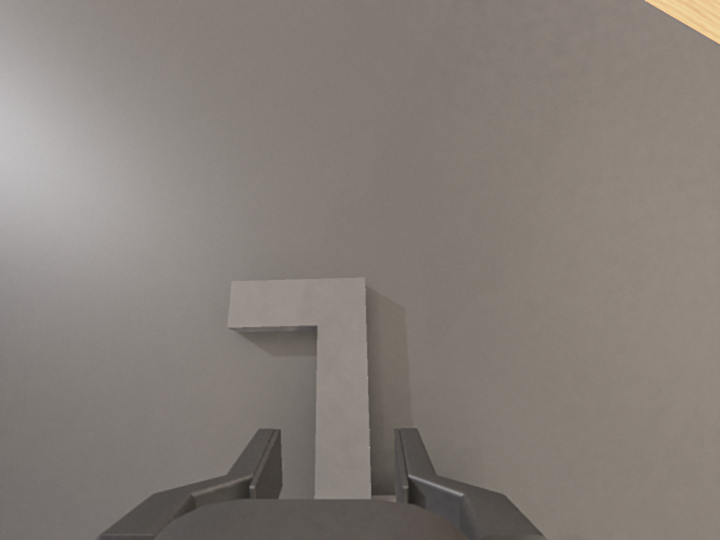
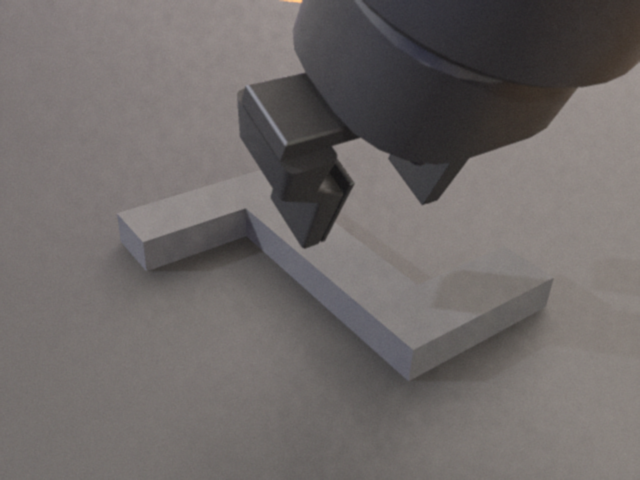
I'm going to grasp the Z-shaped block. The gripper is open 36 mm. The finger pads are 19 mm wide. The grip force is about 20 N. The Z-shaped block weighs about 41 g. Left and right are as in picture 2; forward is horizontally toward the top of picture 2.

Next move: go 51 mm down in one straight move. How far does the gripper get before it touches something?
About 34 mm
